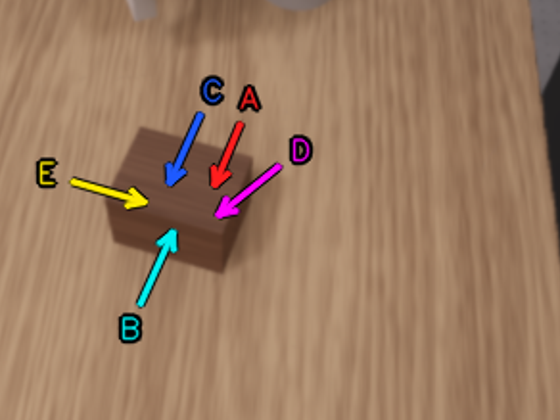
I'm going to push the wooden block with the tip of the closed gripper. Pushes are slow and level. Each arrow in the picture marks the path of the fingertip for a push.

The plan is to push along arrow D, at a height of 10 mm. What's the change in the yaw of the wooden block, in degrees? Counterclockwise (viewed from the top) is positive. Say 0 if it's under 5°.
-23
